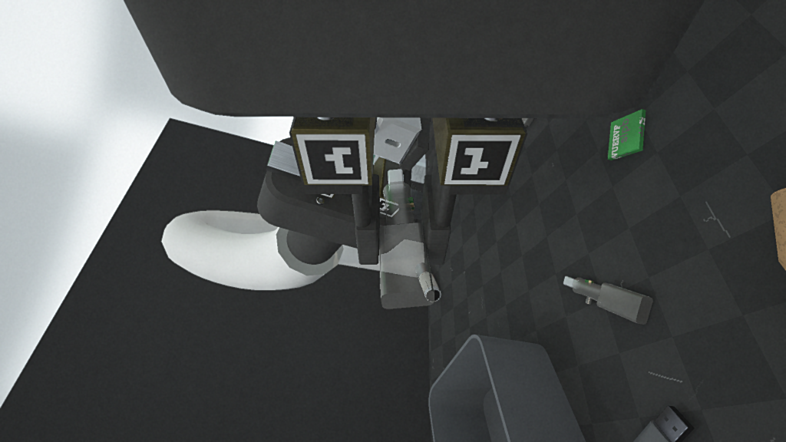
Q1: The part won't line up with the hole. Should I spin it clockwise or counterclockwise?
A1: Spin it 29° clockwise.
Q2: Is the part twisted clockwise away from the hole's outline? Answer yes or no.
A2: No
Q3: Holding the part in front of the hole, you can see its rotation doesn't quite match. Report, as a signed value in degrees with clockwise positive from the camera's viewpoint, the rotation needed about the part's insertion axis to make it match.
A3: +29 degrees
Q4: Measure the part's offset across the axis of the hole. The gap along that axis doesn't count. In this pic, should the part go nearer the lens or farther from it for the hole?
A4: Farther
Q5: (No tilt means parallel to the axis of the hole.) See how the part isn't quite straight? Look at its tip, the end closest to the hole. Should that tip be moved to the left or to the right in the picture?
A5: Right
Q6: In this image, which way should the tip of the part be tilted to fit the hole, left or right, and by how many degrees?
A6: Right, 2 degrees
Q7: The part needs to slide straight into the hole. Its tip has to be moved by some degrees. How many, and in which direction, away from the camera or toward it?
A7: 3 degrees, toward the camera.
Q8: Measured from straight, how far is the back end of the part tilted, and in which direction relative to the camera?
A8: 3°, toward the camera
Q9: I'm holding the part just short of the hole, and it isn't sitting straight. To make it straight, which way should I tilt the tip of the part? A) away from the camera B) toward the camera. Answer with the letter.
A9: B
